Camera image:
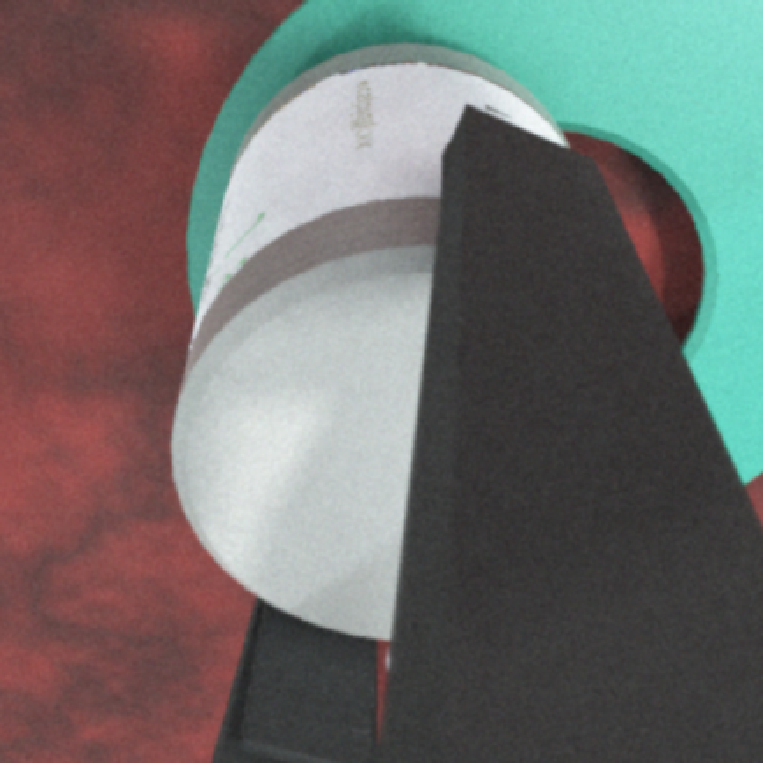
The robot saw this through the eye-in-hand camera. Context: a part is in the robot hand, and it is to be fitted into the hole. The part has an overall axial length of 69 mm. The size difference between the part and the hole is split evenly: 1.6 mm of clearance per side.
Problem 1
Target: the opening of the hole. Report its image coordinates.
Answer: (534, 301)
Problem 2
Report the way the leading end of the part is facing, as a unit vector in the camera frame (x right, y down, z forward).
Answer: [-0.07, -0.64, 0.77]
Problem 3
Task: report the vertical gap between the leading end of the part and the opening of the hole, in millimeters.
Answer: 4.1
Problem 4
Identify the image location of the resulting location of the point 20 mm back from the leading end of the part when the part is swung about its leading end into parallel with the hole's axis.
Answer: (402, 279)
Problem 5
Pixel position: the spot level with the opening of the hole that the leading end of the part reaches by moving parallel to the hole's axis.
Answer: (406, 211)
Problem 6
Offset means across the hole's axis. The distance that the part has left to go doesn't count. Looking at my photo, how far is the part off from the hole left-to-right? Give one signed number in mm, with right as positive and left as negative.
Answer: -21.7 mm
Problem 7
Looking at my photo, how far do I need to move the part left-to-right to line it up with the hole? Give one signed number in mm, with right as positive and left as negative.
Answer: +21.7 mm
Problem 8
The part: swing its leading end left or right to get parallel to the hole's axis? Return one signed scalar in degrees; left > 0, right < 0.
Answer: -3
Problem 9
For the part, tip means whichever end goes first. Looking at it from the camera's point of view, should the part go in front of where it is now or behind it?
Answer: behind
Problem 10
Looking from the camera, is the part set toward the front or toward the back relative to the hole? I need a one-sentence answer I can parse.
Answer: It is set toward the front.
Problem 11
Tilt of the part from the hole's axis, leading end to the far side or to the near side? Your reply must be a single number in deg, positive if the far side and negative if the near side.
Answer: 0
